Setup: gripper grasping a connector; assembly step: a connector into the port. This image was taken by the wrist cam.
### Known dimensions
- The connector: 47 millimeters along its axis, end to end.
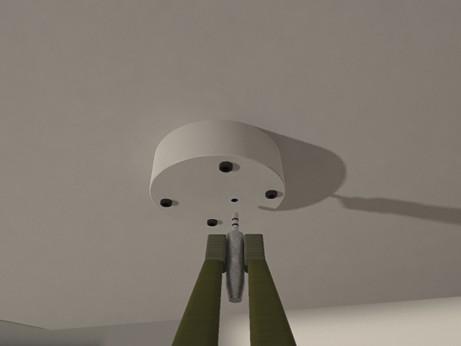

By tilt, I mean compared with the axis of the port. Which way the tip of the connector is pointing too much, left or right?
It points too much to the right.
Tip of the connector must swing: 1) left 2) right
1
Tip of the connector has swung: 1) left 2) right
2
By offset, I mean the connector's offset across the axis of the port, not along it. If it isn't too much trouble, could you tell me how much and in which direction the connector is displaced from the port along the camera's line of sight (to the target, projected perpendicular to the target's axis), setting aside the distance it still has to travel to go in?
2 mm away from the camera
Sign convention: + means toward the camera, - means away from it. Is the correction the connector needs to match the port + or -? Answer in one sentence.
The correction is +.
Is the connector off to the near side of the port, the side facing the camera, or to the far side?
far
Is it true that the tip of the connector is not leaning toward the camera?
Yes
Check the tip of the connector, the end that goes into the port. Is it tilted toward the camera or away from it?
Away from it
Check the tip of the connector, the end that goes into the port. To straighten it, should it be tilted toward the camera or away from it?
Toward the camera
